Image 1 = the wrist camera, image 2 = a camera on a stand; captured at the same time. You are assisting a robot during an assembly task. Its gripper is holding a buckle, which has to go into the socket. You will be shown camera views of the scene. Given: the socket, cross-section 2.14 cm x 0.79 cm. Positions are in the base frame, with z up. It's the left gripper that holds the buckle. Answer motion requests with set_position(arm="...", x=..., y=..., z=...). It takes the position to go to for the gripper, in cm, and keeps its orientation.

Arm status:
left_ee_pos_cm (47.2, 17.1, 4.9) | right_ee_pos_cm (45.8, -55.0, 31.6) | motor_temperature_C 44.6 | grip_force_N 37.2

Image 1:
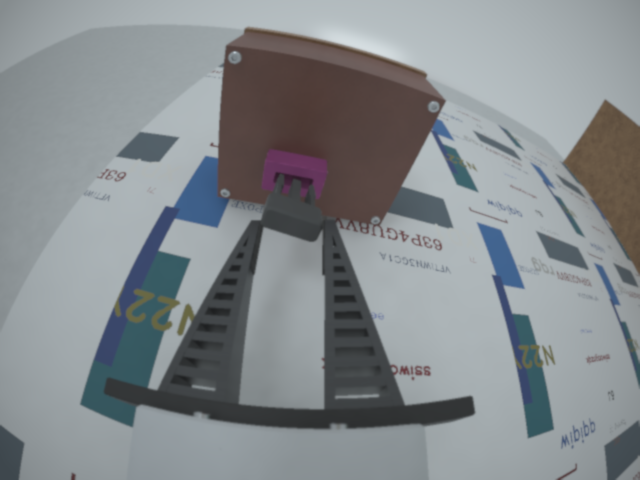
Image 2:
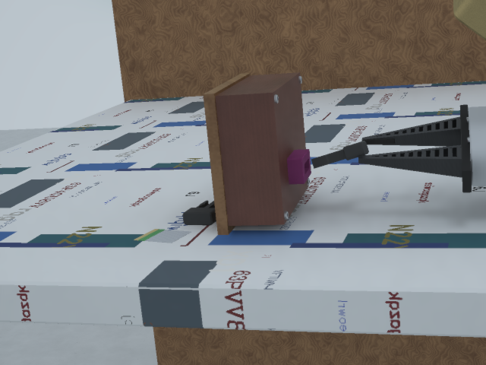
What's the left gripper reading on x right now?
47.2
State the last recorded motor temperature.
44.6 C
